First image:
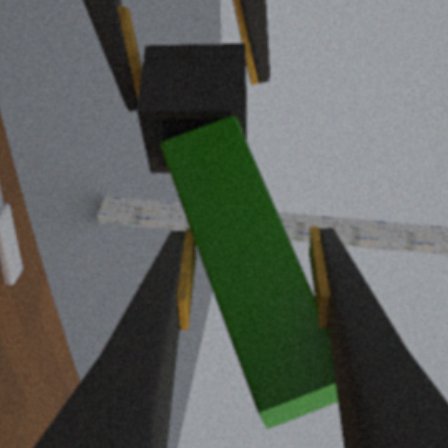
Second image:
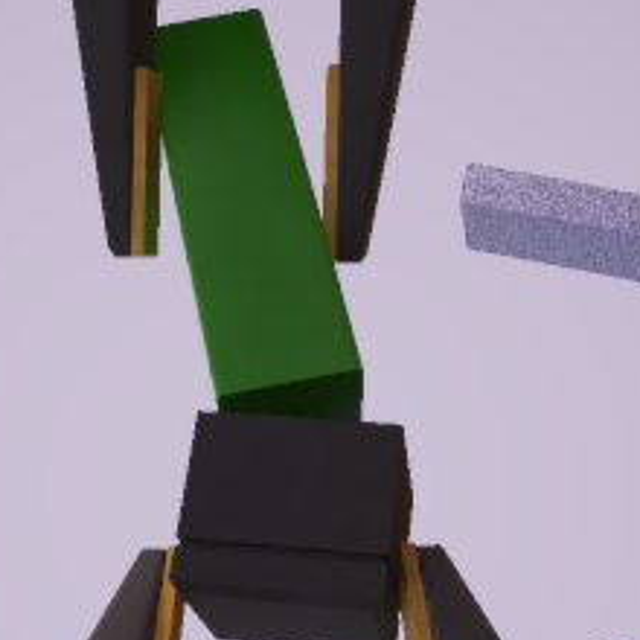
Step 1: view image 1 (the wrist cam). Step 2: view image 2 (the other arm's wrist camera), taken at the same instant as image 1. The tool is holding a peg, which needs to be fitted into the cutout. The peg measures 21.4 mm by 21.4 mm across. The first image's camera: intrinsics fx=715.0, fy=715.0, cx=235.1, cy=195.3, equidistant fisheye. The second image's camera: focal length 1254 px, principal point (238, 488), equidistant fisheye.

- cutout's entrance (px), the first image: (194, 143)
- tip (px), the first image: (204, 150)
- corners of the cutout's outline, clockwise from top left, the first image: (150, 119), (233, 118), (235, 166), (159, 166)
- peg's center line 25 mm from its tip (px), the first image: (234, 226)
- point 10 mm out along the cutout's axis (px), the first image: (193, 172)
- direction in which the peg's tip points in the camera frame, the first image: [-0.33, -0.81, 0.49]
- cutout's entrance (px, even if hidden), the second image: (312, 456)
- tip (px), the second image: (292, 416)
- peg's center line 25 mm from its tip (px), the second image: (260, 280)
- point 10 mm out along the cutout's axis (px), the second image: (320, 396)
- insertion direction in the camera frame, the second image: [-0.15, 0.93, -0.33]
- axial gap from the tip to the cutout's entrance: 4.9 mm
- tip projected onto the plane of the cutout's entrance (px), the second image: (288, 446)
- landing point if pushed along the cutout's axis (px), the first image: (205, 136)
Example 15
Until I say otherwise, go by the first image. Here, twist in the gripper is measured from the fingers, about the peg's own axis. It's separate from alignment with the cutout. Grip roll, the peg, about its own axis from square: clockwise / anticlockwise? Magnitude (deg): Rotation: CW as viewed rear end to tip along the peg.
anticlockwise, 6°
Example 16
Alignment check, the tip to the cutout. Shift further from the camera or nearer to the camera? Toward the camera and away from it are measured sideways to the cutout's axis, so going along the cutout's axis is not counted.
further
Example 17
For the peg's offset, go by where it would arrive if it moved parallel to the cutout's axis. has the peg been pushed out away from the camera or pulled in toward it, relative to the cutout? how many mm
pulled in toward the camera, 3.6 mm
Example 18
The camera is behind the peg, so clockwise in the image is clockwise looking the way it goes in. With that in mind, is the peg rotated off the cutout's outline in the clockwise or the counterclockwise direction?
It's rotated off in the counterclockwise direction.
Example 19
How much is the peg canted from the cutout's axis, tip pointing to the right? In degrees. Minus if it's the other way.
-20
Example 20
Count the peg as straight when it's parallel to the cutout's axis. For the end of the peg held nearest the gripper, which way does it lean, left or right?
right
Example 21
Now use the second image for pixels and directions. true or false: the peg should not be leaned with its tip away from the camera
false
